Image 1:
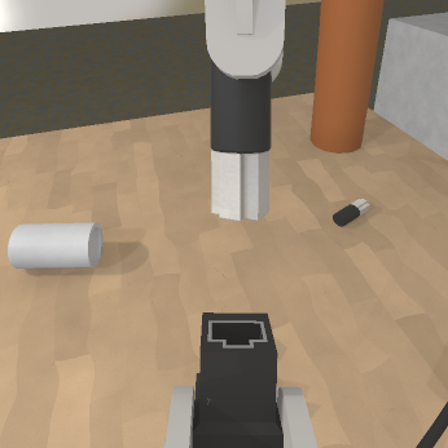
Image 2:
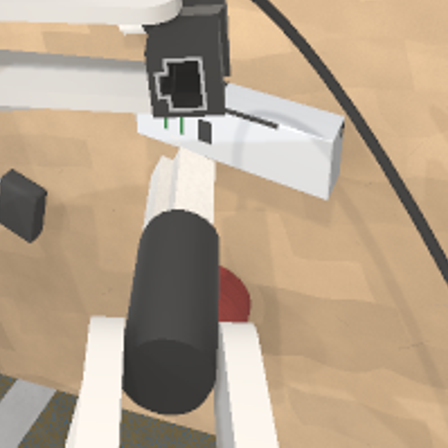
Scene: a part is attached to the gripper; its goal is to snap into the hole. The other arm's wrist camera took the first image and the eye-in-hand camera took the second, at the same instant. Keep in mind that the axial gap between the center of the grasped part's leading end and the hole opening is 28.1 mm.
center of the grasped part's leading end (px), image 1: (240, 213)
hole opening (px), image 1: (236, 331)
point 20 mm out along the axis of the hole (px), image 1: (238, 248)
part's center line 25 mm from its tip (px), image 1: (240, 106)
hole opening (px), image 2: (185, 84)
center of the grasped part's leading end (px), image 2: (184, 176)
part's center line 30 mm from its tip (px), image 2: (171, 326)
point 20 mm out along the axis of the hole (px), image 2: (181, 145)
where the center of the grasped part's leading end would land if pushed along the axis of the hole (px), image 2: (189, 86)
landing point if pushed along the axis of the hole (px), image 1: (238, 328)

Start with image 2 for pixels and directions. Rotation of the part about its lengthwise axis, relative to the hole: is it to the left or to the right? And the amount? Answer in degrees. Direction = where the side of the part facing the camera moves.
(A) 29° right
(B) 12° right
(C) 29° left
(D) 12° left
A

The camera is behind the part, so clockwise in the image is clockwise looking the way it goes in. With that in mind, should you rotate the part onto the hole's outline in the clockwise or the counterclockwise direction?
Rotate it in the counterclockwise direction.

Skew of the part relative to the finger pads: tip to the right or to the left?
right
